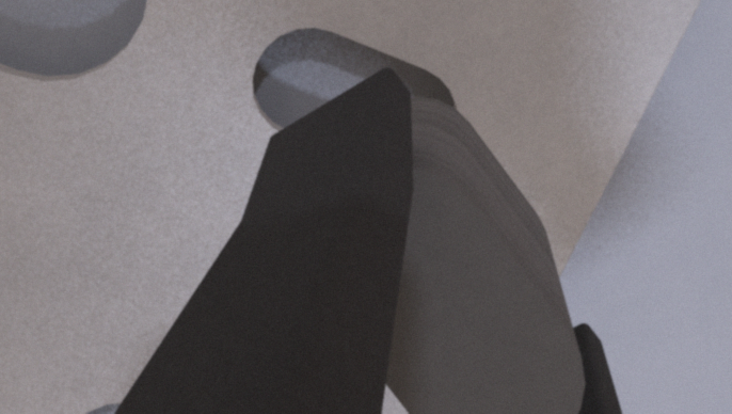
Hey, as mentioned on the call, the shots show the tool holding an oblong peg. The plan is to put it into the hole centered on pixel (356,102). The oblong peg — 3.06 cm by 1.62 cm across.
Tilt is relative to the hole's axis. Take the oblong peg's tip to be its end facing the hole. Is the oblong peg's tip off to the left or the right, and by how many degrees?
The right, 6°

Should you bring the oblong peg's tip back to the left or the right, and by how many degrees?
The left, 6°

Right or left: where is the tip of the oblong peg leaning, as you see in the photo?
right

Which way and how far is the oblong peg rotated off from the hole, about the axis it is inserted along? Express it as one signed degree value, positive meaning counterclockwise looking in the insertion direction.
-30°

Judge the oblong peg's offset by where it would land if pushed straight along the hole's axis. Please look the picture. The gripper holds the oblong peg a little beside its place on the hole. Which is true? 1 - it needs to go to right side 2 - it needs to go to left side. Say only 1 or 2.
2

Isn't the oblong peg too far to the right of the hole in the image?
Yes

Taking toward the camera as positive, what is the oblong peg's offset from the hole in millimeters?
-9 mm

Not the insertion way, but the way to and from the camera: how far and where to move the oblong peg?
9 mm closer to the camera

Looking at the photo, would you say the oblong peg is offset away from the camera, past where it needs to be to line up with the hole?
Yes

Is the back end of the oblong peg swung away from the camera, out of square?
No

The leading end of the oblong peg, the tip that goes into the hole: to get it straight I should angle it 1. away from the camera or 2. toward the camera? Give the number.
2
